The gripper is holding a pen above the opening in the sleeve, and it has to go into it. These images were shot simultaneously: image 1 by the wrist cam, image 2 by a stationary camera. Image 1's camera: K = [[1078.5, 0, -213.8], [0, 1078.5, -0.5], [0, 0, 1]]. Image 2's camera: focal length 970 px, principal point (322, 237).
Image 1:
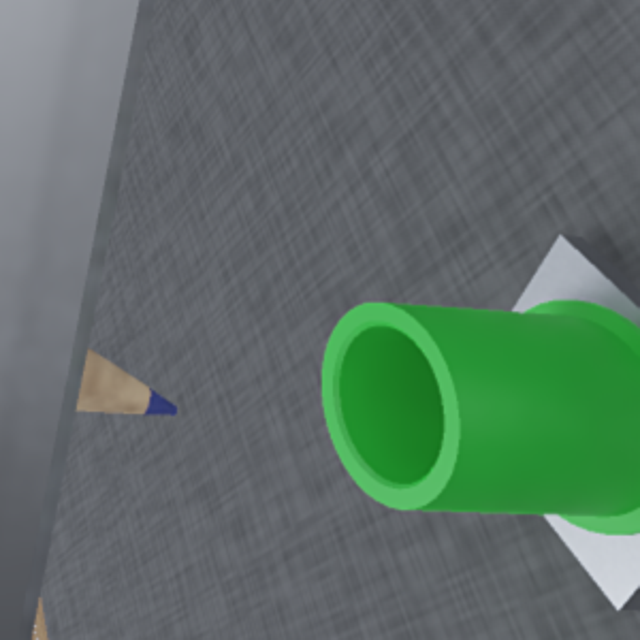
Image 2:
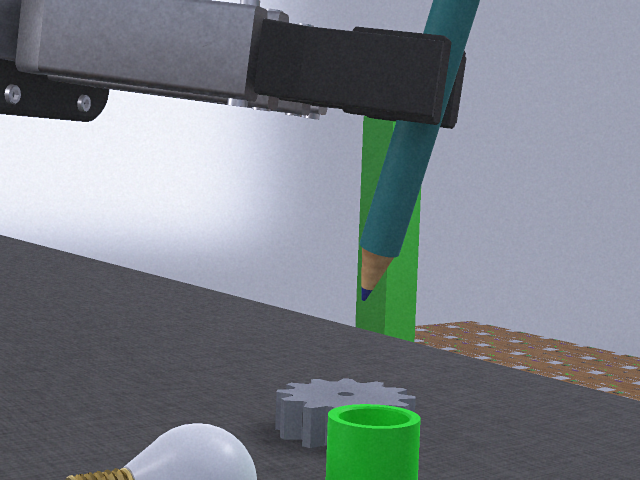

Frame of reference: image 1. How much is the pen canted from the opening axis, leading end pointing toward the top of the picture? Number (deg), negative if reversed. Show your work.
Leading end at (175, 410)
10 mm back along its center line: (90, 382)
If it were straight, that would be at (94, 406)
The difference has a component of 24.7 px toward the top of the picture
At about 9.27 px/mm, that's 24.7 / 9.27 = 2.7 mm
Its back end leans asin(2.7 / 10) = 16° that way, so its leading end points toward the bottom of the picture
=> -16

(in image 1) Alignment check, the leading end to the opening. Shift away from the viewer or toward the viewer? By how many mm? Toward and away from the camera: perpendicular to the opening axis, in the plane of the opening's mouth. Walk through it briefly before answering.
Image 1: leading end at (175, 410), opening at (384, 402)
Image 2: leading end at (363, 300), opening at (374, 415)
Let g be the gap along the axis, d the offset away from image 1's camera, and s the offset downward in image 1
s ≈ 2.1 mm
In image 1 it looks 21.4 mm out along the axis: 0.79 g + 0.61 d - 0.01 s = 21.4
In image 2 it looks -4.0 mm across the axis (right is positive): 0.96 d - 0.27 s = -4.0
Solving: g = 29.9 mm, d = -3.6 mm
=> 3.6 mm away

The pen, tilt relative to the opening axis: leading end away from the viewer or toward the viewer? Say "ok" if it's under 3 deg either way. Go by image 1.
toward

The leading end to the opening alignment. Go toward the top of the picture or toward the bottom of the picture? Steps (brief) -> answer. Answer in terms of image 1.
Leading end at (175, 410), opening at (384, 402)
Gap along the axis ≈ 29.7 mm
Pushed straight in, it lands at (407, 422)
Its miss has a component of 19.1 px toward the bottom of the picture
Scale that way ≈ 8.91 px/mm
Offset = 19.1 / 8.91 = 2.1 mm
=> up
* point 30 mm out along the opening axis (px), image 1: (157, 390)
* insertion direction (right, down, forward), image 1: [0.98, 0.10, 0.15]
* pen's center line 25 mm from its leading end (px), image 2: (391, 209)
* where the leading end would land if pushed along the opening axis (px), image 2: (358, 413)

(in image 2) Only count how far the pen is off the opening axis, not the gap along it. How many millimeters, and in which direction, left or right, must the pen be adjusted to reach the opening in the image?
3.9 mm, right

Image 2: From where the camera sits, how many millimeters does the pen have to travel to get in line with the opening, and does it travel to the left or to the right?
3.9 mm, to the right

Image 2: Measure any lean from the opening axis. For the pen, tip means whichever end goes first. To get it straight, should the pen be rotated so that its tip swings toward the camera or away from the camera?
Toward the camera
